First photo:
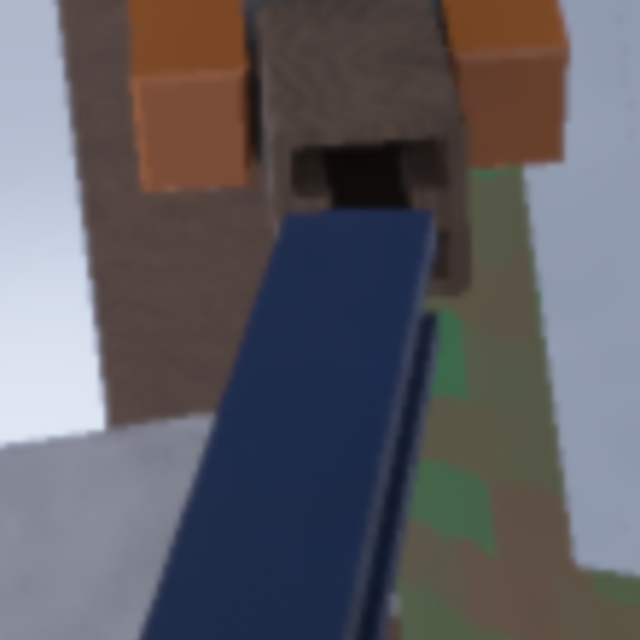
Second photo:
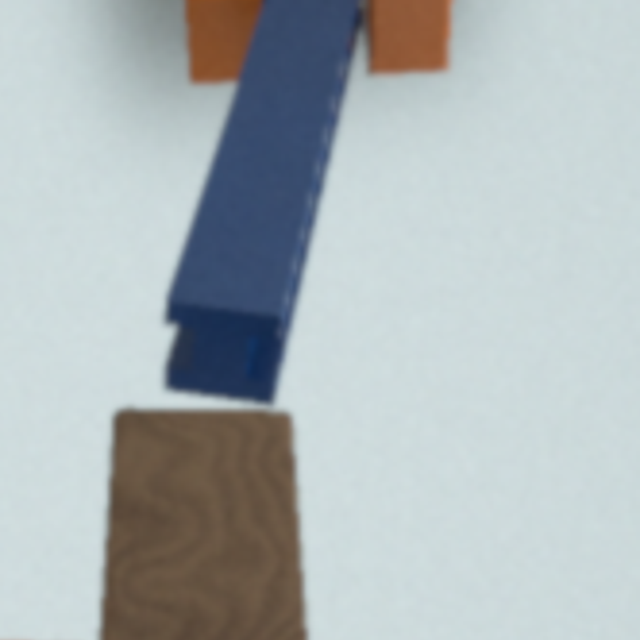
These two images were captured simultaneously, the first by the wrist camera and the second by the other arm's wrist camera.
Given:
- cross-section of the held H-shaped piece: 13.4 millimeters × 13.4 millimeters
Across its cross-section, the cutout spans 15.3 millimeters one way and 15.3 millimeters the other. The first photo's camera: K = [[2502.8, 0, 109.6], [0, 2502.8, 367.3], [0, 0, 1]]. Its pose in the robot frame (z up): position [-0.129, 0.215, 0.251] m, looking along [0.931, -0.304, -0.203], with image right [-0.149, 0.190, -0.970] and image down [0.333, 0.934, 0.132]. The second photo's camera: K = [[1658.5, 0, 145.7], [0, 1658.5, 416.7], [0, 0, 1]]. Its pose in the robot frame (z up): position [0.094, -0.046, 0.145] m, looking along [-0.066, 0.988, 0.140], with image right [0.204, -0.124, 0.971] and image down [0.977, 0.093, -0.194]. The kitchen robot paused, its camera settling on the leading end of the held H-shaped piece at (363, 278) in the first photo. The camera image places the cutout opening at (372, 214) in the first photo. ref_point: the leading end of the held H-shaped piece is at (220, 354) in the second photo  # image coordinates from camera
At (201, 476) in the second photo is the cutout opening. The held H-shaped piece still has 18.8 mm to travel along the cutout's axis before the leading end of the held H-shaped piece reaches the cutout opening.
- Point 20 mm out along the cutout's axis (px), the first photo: (389, 303)
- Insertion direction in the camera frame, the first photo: [0.02, -0.46, 0.89]
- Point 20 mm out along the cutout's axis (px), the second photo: (201, 362)
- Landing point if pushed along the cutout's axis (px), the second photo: (222, 461)
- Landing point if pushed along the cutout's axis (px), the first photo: (348, 196)

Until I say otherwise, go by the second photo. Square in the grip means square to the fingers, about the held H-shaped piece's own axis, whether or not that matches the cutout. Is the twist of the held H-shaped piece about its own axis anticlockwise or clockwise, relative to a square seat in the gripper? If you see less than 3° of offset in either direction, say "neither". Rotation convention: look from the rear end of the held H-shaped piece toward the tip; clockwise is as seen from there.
Anticlockwise

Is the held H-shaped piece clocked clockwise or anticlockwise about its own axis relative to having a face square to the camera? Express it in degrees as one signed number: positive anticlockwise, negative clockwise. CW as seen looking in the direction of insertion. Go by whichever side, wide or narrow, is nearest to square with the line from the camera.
-10

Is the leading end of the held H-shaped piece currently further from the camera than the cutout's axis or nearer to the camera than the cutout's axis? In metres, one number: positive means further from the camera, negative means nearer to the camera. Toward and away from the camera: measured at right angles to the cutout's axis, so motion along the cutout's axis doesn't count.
-0.0021

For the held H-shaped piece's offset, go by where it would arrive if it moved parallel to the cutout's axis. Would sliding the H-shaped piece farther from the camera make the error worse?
No

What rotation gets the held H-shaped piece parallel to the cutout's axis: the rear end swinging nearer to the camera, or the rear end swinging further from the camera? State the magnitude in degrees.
Further, 1°

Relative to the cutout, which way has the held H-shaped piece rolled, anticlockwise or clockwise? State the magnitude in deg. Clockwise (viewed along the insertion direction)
Anticlockwise, 1°
